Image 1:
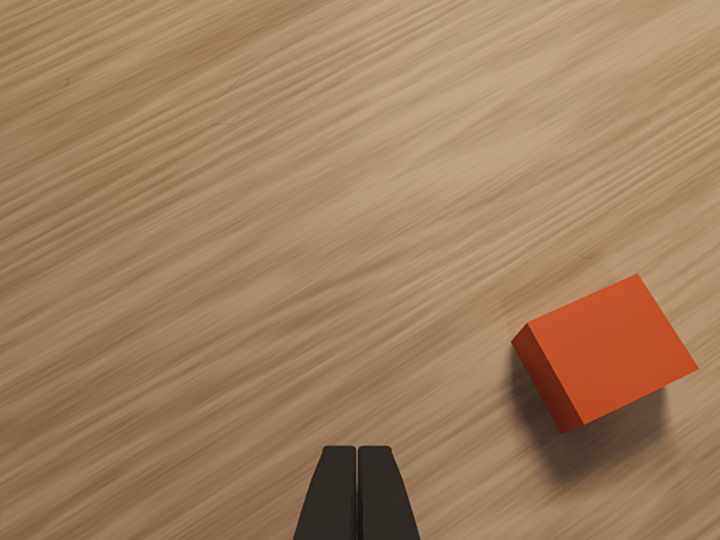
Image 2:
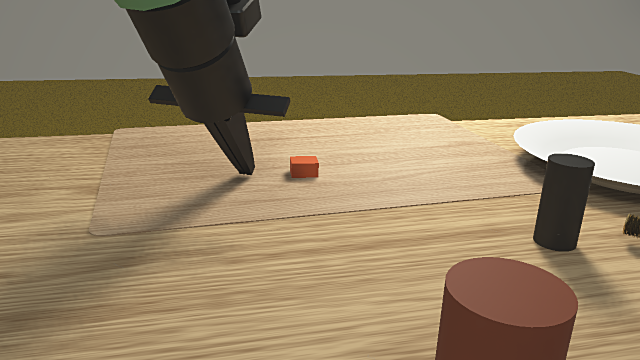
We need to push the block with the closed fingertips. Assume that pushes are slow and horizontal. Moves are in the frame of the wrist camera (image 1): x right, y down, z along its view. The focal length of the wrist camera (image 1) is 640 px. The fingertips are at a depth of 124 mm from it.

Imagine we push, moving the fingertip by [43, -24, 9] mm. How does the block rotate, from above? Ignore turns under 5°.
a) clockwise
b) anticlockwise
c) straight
a

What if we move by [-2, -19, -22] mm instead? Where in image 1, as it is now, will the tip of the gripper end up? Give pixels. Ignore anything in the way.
[344, 395]

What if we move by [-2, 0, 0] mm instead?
[345, 470]
